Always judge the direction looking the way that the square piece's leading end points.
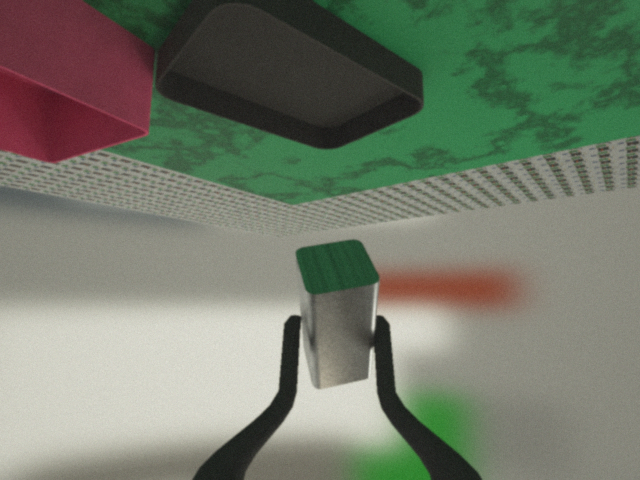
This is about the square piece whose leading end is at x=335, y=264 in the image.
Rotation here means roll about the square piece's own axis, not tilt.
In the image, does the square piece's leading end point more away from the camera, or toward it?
Toward

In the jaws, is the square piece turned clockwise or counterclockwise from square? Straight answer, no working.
Clockwise
